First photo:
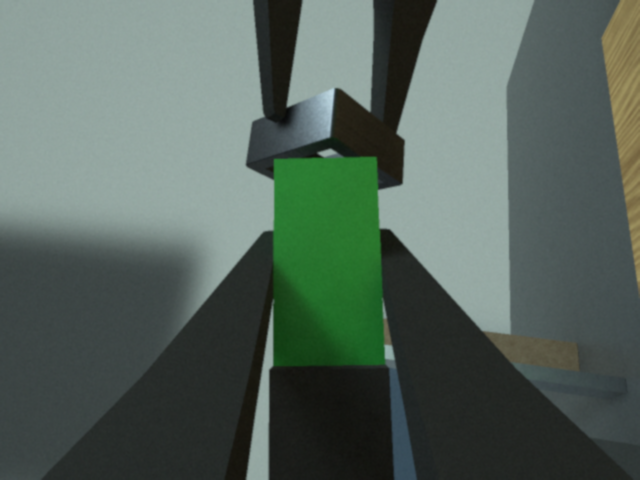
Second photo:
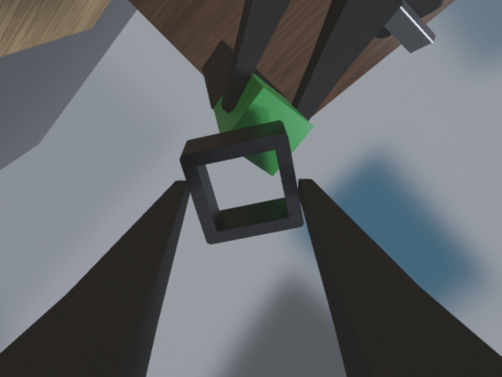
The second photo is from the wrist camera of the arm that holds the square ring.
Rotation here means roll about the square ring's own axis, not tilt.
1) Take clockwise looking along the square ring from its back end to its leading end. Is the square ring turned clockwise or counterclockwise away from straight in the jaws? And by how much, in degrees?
12 deg counterclockwise
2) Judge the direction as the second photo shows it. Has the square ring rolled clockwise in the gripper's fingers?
No
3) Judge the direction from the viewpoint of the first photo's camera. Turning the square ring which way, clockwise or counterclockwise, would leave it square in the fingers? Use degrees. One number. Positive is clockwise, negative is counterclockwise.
-12
